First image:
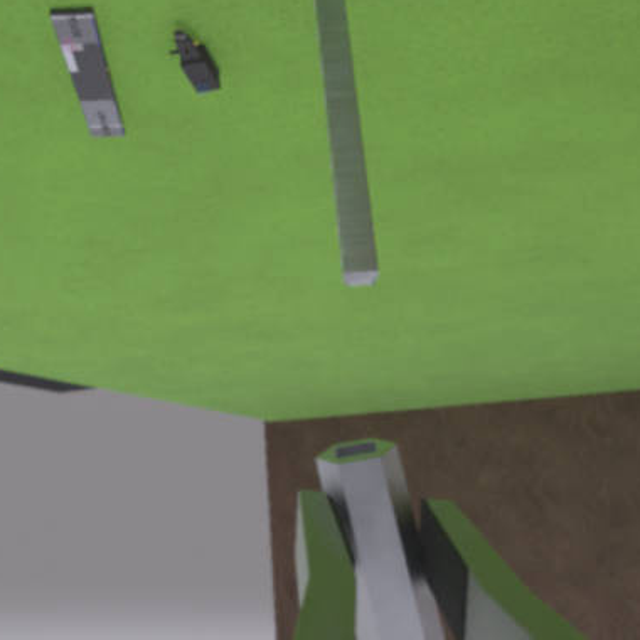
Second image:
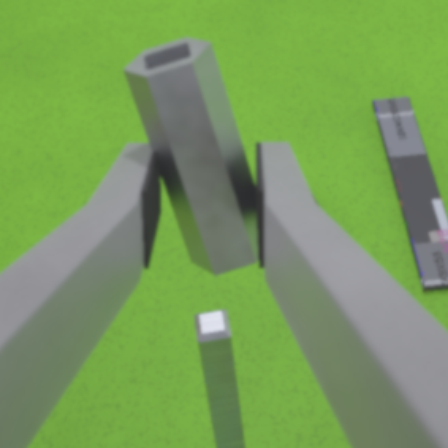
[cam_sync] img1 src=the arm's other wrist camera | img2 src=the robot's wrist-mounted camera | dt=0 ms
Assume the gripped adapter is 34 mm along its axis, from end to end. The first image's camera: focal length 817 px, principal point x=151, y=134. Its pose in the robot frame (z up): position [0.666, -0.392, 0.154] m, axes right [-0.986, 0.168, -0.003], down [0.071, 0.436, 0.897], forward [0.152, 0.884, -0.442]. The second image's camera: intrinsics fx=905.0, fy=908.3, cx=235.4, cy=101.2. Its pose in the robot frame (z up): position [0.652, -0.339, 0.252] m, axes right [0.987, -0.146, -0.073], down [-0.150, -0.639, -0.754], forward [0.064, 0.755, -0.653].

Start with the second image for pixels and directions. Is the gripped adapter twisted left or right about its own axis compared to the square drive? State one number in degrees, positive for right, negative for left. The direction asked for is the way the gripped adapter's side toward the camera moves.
2
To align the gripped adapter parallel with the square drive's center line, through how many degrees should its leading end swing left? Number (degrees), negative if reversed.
10
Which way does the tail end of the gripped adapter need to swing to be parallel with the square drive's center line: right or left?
Right
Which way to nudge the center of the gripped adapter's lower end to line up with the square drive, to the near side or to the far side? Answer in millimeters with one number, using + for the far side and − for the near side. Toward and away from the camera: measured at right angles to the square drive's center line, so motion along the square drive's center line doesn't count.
9
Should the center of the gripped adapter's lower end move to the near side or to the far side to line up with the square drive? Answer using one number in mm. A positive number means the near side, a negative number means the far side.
-9
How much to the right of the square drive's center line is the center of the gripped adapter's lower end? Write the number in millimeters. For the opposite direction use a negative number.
5
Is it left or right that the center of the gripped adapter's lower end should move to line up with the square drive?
Left
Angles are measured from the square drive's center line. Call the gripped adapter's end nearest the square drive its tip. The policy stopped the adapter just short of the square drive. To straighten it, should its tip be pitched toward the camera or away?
Its tip should be pitched away from the camera.
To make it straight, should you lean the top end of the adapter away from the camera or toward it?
toward
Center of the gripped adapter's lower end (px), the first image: x=355, y=449
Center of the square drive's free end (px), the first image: x=361, y=282
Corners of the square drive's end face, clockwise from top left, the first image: x=347, y=278, x=376, y=277, x=374, y=285, x=346, y=286
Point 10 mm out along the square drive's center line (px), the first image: x=367, y=335
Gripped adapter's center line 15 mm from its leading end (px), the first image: x=378, y=545
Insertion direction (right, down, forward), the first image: [0.00, -0.90, 0.44]
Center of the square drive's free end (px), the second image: x=211, y=322
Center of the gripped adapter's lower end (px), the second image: x=231, y=251
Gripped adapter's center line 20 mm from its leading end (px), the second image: x=195, y=140
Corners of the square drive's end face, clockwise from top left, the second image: x=196, y=313, x=223, y=308, x=227, y=331, x=199, y=336
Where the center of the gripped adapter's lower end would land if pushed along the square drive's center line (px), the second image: x=244, y=361
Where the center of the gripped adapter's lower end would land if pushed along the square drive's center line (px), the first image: x=337, y=268
